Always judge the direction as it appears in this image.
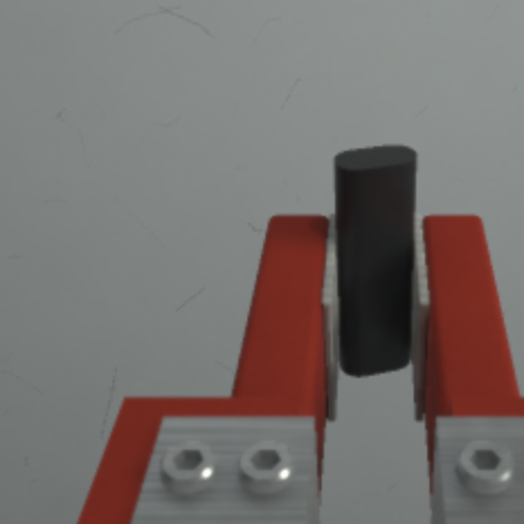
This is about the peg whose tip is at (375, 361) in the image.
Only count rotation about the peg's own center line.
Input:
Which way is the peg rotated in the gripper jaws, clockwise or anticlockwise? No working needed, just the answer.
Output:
Anticlockwise
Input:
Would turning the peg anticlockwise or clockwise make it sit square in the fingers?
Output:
Clockwise
